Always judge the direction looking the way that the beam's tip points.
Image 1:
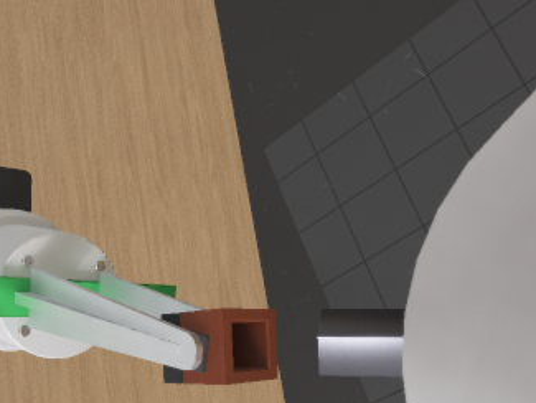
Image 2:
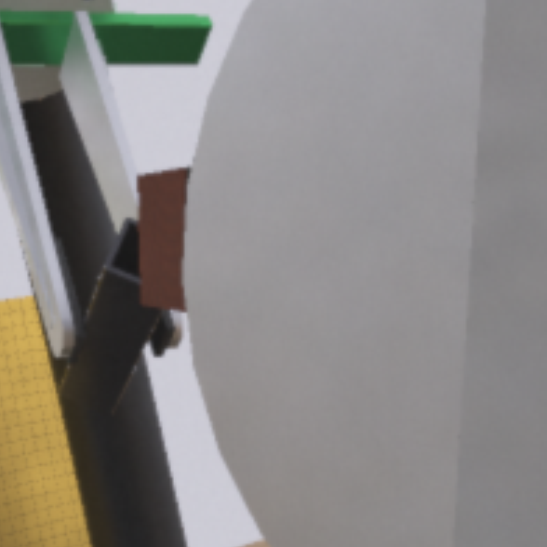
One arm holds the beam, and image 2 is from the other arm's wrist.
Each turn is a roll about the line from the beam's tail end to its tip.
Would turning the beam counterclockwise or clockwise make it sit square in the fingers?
clockwise
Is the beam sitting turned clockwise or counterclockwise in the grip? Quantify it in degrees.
counterclockwise, 33°
